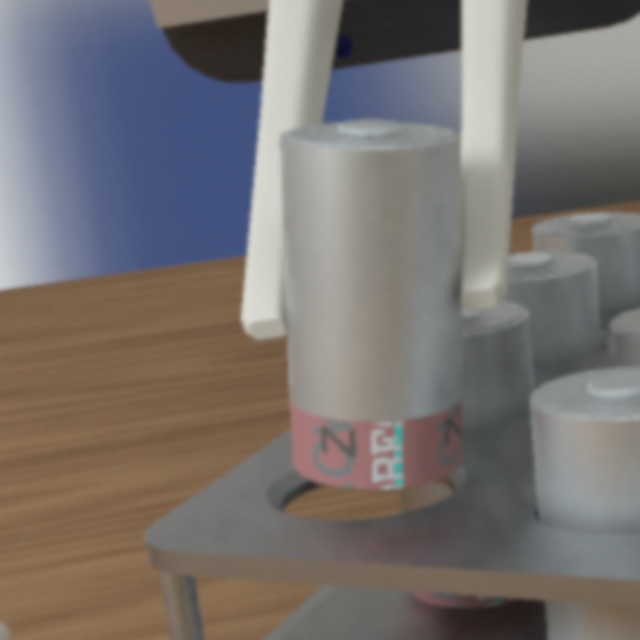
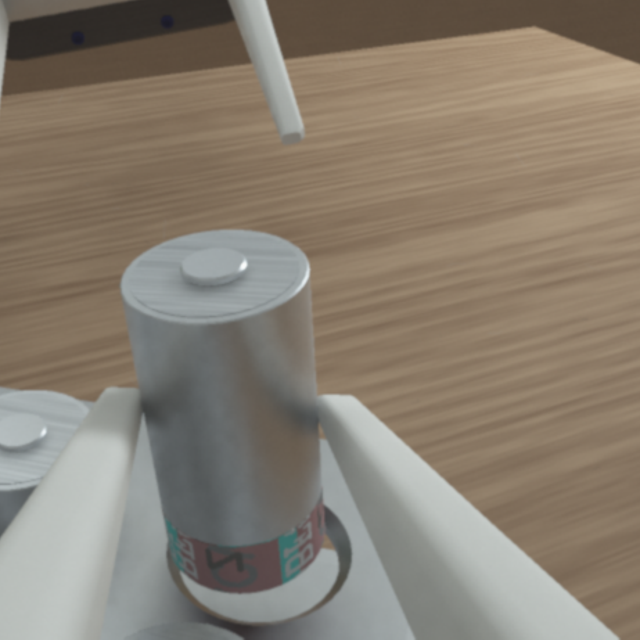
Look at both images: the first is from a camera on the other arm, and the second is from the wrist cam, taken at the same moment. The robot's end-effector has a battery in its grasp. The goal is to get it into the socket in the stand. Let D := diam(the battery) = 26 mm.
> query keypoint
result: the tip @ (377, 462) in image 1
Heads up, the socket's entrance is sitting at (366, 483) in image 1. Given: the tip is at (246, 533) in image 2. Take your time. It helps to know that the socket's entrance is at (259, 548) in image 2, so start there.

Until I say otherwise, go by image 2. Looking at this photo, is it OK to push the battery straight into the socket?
Not yet. Tilt the battery's top 5 degrees right, pivoting on its tip. Move the battery 2.1 mm right. Then guide it straight in.
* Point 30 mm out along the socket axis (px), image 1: (345, 294)
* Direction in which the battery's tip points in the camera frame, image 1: [-0.01, 0.94, 0.35]
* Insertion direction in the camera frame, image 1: [0.08, 0.94, 0.33]
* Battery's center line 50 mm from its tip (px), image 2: (214, 270)
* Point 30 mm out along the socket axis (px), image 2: (260, 407)
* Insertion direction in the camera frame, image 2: [0.00, 0.85, 0.53]
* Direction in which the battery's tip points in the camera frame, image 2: [0.09, 0.85, 0.52]
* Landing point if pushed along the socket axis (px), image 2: (246, 547)
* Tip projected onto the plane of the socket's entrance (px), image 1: (380, 483)
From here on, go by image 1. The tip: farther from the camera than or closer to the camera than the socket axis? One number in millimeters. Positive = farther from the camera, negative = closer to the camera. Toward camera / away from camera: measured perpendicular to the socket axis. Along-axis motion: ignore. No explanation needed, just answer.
-0.5
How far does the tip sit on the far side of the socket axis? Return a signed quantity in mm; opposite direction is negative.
-0.5
